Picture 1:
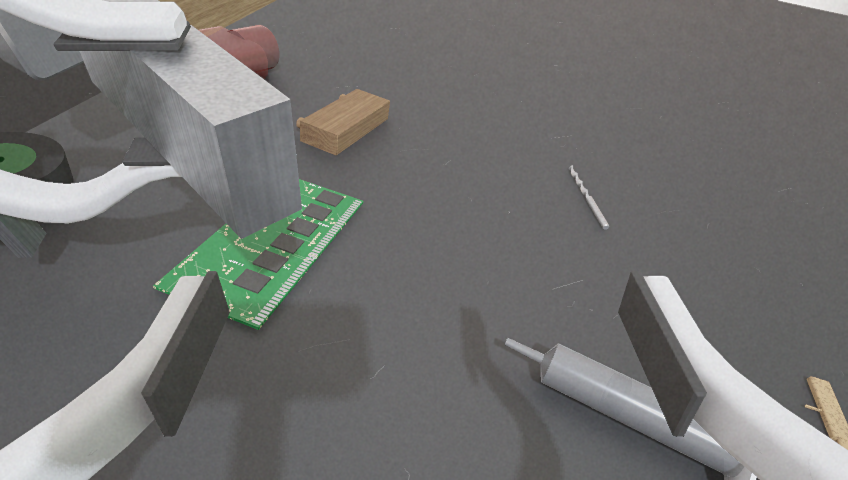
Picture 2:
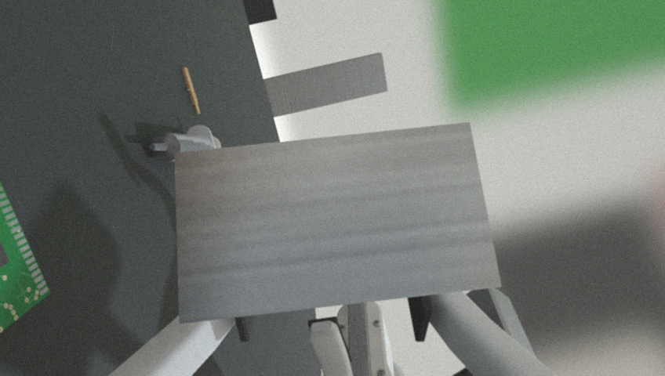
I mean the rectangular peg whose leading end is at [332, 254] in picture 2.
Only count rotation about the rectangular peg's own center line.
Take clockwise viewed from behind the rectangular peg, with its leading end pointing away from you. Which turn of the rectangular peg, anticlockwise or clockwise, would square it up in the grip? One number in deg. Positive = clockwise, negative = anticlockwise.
6
